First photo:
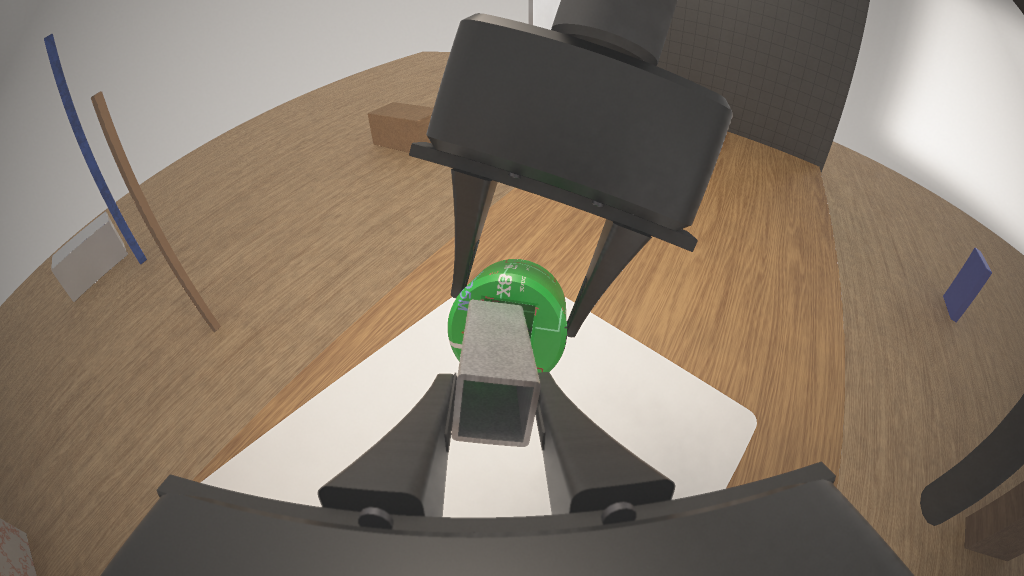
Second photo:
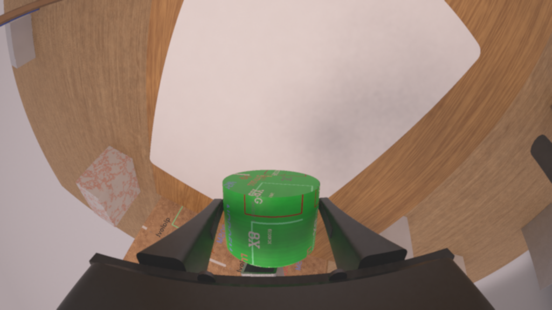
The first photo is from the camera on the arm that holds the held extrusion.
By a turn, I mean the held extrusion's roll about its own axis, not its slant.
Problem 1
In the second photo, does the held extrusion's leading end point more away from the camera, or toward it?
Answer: Toward
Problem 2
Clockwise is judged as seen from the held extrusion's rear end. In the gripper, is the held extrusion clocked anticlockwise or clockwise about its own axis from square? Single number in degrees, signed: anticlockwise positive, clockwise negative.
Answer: -8
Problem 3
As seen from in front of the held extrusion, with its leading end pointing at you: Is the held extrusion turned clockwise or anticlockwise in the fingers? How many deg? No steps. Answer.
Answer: Anticlockwise, 8°
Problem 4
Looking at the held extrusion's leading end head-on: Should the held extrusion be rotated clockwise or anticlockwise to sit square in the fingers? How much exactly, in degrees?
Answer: Clockwise, 8°
